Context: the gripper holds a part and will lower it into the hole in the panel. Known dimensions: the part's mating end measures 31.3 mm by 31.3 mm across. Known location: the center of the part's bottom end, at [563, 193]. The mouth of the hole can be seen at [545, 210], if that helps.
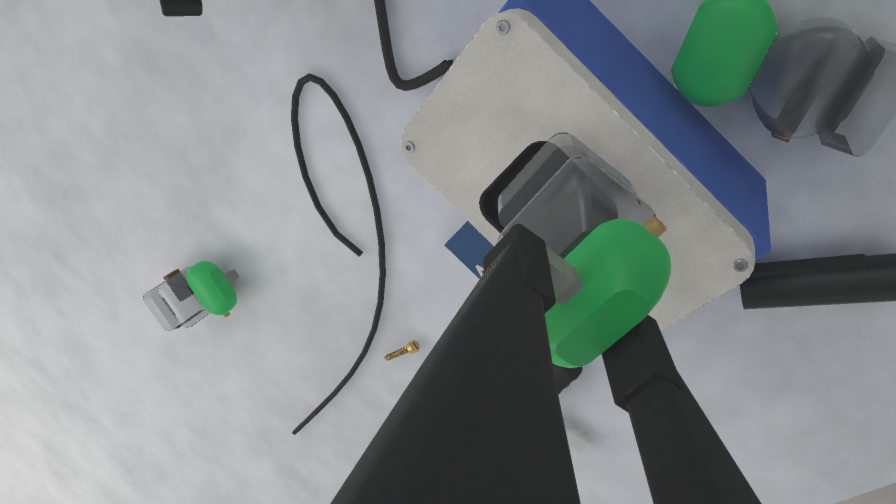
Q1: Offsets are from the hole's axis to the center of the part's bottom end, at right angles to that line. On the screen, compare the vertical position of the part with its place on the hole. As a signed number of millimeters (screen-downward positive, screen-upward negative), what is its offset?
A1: -10.0 mm

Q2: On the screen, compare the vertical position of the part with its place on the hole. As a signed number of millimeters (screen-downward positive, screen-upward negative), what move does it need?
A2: +10.0 mm

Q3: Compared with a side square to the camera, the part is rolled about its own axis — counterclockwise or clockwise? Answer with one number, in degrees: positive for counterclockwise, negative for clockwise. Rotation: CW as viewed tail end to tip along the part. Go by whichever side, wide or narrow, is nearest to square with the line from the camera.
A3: 34

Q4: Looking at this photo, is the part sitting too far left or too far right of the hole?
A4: It's sitting too far right.

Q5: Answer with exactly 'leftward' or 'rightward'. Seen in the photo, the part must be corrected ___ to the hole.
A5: leftward

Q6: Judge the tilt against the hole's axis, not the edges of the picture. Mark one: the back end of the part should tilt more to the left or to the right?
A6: left

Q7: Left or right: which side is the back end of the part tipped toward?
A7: Right

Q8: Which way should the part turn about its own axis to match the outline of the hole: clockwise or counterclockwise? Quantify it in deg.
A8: Clockwise, 1 degree

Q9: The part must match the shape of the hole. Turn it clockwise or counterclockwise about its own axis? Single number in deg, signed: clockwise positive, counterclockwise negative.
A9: 1

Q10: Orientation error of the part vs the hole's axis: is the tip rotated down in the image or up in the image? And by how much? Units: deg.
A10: Up, 1 degree

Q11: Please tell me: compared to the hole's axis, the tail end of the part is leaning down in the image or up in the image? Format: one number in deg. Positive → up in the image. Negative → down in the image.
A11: -1

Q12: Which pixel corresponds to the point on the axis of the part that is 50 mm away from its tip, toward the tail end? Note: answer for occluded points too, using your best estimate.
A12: [589, 287]

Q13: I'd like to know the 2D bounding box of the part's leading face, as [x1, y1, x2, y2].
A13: [495, 127, 634, 252]

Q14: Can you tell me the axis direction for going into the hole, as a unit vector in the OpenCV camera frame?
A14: [0.40, -0.47, 0.79]

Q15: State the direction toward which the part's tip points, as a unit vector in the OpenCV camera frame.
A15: [0.04, -0.53, 0.85]

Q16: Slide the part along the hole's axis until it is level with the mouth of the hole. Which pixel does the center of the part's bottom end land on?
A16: [569, 185]

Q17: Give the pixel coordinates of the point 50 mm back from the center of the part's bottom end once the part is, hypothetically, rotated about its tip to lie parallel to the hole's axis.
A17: [510, 273]

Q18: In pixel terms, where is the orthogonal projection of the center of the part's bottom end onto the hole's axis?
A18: [538, 219]

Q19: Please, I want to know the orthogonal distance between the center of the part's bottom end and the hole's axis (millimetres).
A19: 12.3 mm
